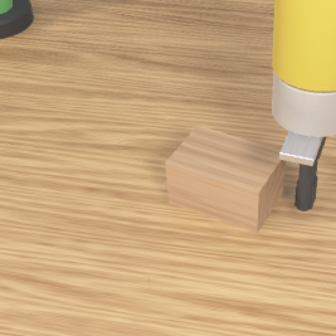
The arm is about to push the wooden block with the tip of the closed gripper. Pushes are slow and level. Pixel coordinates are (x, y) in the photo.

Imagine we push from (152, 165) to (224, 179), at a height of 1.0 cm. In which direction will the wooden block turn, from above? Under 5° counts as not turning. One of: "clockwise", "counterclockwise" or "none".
clockwise
